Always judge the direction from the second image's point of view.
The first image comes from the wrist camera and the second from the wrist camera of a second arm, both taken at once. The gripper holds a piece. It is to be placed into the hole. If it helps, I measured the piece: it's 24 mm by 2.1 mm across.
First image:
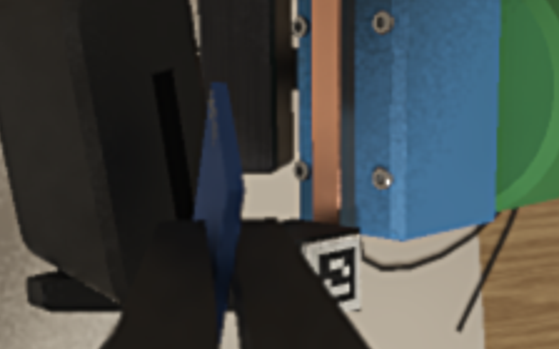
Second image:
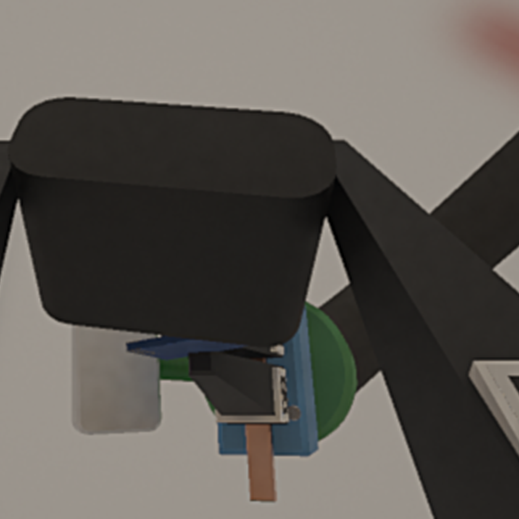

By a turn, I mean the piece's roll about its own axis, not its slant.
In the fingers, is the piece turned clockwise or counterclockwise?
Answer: Counterclockwise
